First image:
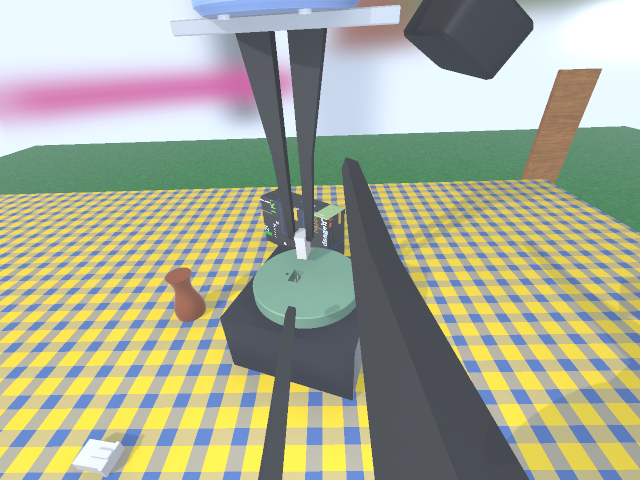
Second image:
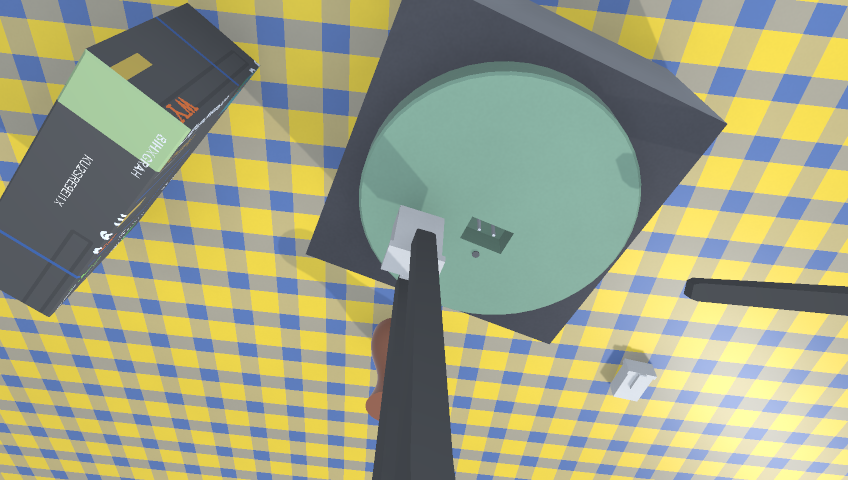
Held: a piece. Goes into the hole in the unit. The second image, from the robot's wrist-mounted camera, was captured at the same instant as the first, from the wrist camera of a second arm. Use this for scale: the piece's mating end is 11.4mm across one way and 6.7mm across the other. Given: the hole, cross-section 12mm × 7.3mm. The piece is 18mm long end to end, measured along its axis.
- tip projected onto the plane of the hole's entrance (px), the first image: x=304, y=259
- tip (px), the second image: x=418, y=221
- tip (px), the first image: x=304, y=254
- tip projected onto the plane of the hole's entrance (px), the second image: x=419, y=213
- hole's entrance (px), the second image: x=486, y=235
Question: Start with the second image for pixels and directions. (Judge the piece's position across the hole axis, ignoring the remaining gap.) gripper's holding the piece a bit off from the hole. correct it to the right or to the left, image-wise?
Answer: to the right
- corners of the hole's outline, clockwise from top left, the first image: x=294, y=269, x=304, y=271, x=297, y=282, x=287, y=280
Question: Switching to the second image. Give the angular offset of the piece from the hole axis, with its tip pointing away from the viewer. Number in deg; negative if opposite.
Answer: -2
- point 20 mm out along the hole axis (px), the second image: x=490, y=283
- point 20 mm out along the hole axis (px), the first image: x=293, y=250
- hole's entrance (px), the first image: x=296, y=275
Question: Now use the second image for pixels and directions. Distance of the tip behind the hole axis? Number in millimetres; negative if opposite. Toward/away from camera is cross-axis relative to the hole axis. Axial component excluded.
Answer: -6.5
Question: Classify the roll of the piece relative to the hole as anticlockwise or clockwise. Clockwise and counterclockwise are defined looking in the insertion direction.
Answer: anticlockwise
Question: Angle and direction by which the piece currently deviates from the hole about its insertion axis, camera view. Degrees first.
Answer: 5° counterclockwise
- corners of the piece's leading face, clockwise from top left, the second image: x=400, y=204, x=444, y=217, x=435, y=238, x=393, y=225
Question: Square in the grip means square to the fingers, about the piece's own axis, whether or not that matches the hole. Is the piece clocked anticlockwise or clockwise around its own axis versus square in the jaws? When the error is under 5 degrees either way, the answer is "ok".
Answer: ok
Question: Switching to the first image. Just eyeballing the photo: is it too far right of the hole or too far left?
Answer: It's too far right.
